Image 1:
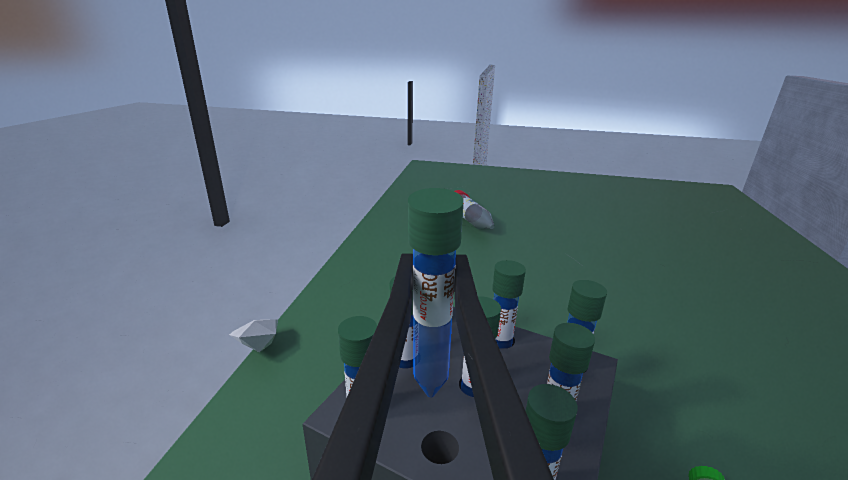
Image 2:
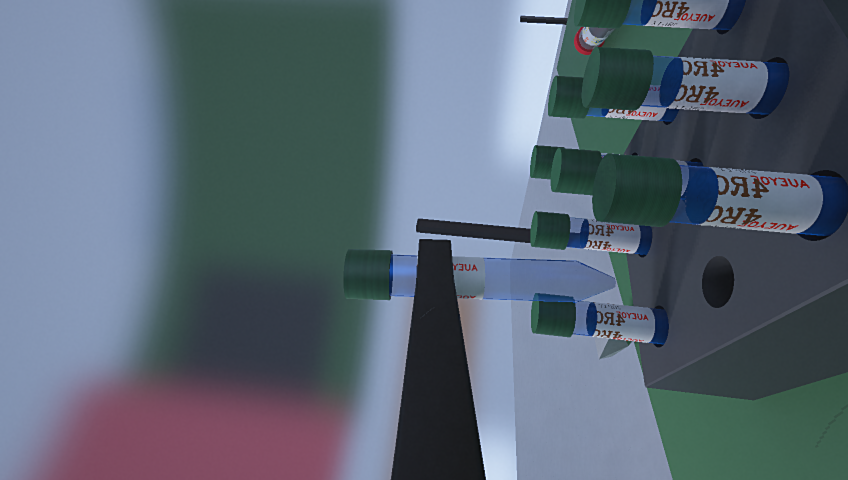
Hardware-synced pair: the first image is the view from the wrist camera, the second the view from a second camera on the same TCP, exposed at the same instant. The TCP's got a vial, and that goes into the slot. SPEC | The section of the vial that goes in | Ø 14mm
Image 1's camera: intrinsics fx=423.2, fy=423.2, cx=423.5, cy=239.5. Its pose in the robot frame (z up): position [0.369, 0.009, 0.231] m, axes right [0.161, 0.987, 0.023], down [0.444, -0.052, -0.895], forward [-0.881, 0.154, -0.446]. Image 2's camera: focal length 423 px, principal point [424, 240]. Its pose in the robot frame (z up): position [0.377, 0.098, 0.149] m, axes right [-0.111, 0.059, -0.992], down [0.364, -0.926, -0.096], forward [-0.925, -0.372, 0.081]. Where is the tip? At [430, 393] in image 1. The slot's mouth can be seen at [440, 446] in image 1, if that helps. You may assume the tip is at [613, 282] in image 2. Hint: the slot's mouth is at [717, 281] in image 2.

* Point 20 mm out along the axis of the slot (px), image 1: [441, 414]
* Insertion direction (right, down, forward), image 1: [-0.02, 0.89, 0.45]
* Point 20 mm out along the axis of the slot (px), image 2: [653, 275]
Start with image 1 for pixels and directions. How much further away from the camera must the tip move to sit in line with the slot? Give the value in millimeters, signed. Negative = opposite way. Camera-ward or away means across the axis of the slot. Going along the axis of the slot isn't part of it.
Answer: -1
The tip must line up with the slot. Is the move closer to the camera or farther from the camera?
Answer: Closer
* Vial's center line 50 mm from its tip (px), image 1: [433, 301]
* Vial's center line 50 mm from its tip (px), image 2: [465, 277]
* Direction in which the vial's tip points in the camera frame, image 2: [1.00, 0.03, 0.00]
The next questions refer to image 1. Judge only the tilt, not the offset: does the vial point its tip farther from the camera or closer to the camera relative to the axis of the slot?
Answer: Farther
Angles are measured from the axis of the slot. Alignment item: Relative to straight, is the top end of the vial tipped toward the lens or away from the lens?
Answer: The top end is tipped 6° toward the lens.
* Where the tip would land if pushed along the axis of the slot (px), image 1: [428, 444]
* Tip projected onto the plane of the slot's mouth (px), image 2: [709, 292]
